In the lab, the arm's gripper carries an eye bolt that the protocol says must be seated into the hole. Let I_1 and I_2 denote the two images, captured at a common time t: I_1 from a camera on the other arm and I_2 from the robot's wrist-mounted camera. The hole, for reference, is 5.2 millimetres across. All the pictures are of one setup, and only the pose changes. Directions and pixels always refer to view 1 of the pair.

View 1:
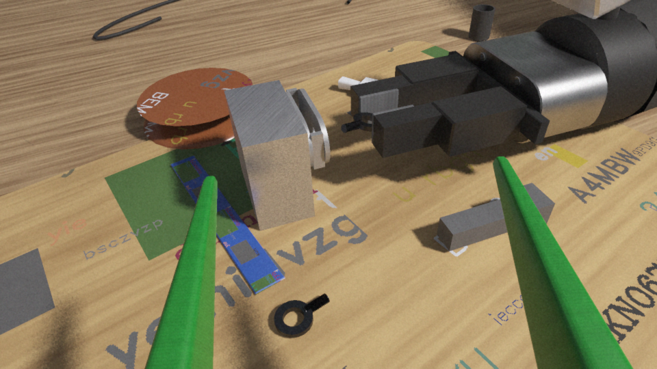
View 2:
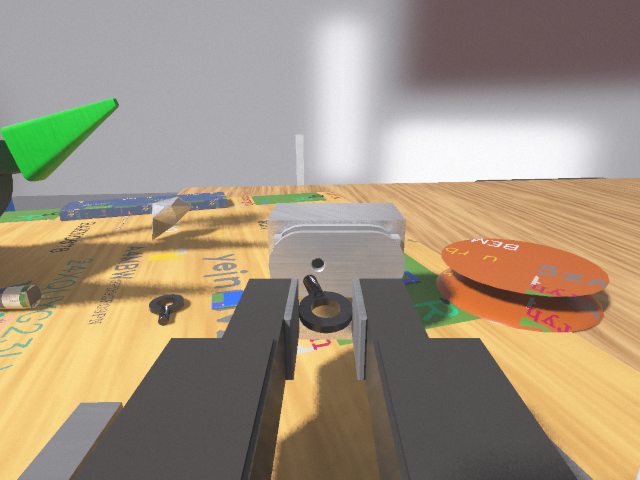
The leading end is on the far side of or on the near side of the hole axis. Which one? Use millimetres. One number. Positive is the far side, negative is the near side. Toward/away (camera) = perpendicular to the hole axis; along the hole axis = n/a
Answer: -2.2

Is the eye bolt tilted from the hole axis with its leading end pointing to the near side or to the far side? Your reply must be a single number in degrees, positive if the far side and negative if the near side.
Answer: -22

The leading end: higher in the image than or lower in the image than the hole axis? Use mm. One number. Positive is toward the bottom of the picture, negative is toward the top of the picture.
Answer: 1.9

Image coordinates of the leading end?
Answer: [343, 128]

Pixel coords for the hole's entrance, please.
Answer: [318, 130]

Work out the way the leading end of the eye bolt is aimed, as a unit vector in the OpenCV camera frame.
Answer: [-0.78, 0.29, -0.55]

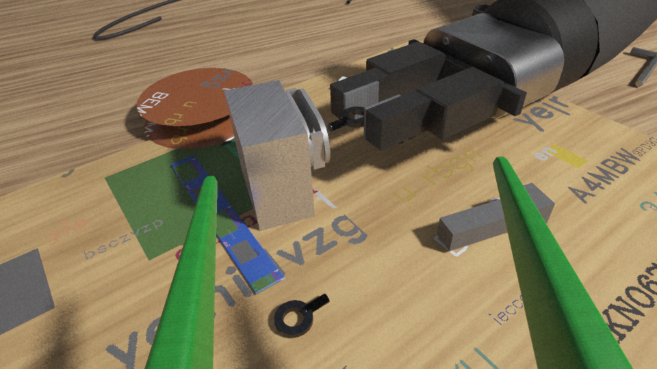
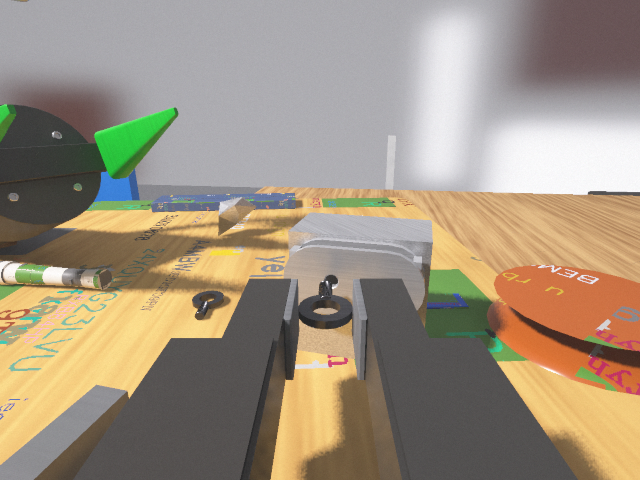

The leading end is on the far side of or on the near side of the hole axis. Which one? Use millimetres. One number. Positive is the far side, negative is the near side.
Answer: -1.1

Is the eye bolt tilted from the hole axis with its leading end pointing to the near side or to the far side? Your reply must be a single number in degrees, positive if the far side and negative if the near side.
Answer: -12

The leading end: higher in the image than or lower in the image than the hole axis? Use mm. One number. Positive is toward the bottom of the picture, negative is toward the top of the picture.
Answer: -0.3

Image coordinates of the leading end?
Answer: [329, 127]

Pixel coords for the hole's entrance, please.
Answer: [318, 130]

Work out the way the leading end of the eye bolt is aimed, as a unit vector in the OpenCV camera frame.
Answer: [-0.84, 0.39, -0.39]

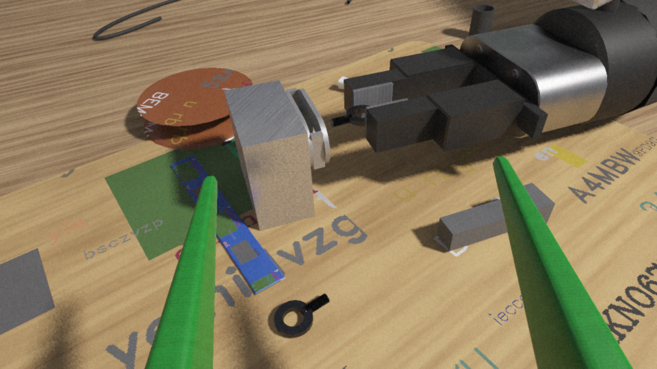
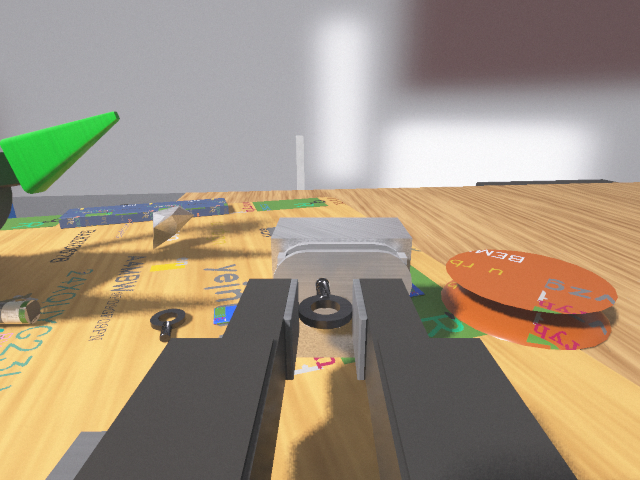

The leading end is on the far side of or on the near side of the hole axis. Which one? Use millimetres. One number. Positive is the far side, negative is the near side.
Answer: -1.7

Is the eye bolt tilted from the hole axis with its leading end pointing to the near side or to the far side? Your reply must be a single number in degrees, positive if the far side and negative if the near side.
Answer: -3

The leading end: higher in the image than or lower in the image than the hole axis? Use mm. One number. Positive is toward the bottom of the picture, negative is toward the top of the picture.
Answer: -2.5

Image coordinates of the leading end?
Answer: [331, 123]

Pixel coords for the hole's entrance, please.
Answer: [318, 130]

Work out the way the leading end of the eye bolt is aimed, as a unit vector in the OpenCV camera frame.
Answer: [-0.93, 0.28, -0.26]

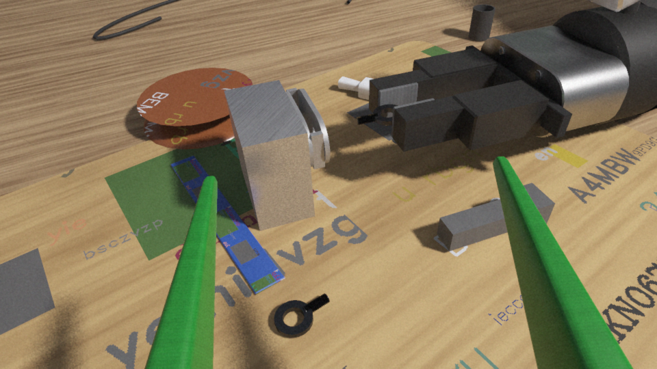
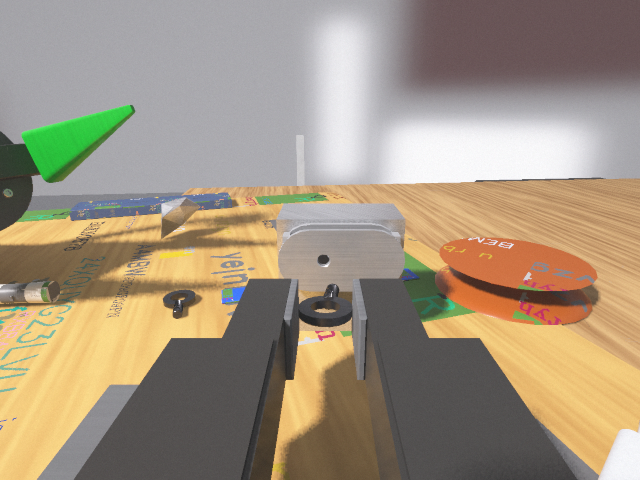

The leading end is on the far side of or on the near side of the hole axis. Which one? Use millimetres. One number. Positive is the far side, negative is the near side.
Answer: 4.0

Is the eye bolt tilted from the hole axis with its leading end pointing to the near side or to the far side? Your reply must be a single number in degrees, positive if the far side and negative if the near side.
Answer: 10

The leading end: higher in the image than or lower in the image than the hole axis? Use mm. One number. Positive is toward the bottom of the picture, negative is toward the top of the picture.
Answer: -0.6

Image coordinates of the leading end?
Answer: [357, 121]

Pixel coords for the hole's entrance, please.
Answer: [318, 130]

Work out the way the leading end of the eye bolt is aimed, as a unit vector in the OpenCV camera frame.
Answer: [-0.98, 0.21, -0.05]
